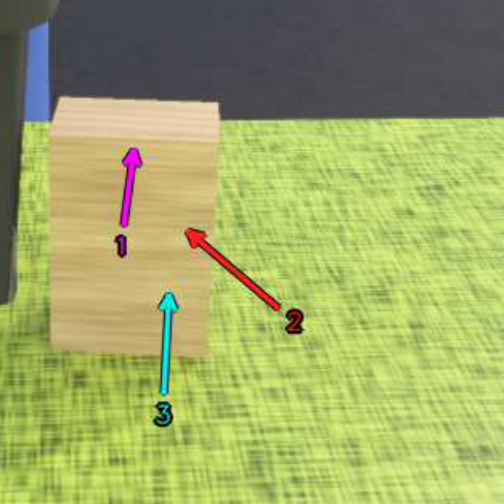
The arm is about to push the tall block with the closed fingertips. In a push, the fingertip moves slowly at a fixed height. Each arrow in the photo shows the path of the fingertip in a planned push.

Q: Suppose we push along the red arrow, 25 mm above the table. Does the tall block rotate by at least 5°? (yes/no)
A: yes
